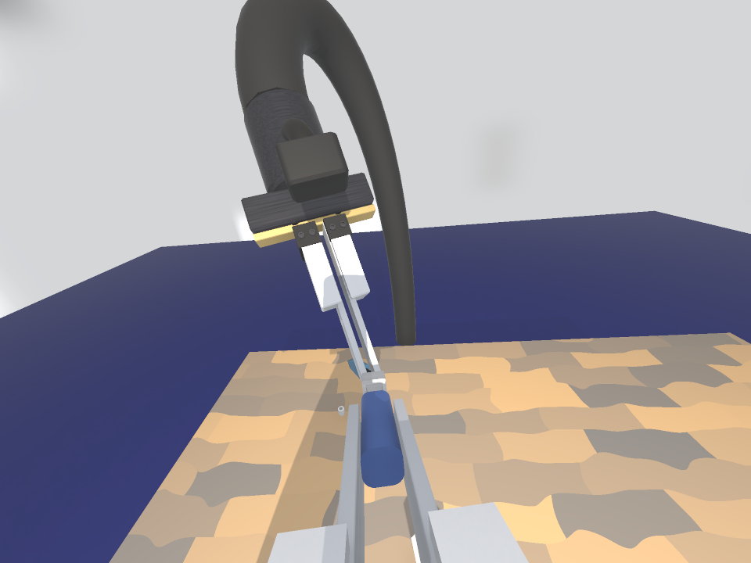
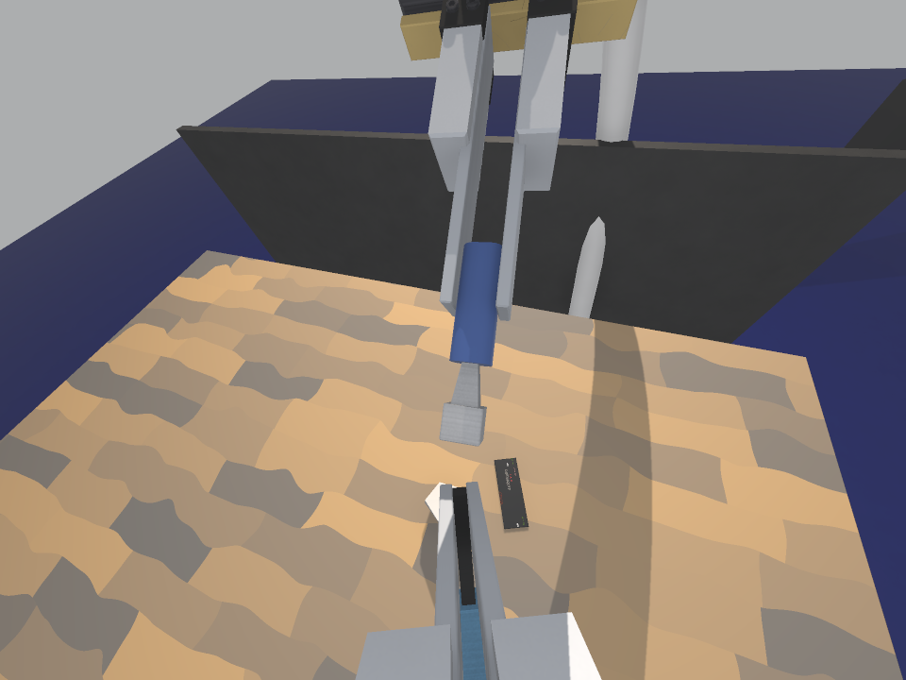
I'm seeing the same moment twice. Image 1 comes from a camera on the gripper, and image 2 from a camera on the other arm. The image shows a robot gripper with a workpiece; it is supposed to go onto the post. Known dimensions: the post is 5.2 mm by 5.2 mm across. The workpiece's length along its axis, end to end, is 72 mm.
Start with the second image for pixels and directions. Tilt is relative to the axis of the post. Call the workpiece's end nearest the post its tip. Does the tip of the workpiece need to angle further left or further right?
Further right

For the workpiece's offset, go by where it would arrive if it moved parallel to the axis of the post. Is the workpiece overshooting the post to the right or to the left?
right

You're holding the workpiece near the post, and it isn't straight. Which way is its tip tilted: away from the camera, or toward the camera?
toward
